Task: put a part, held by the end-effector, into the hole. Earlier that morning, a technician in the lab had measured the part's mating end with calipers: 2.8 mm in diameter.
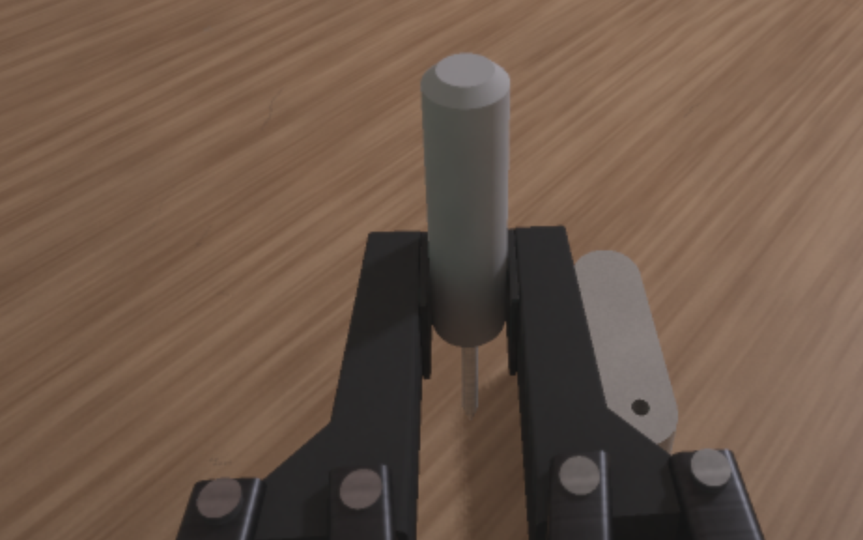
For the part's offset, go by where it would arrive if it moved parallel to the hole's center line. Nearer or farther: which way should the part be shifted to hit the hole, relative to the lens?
Farther
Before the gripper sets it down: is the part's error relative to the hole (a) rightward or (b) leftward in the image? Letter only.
b
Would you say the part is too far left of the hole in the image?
Yes
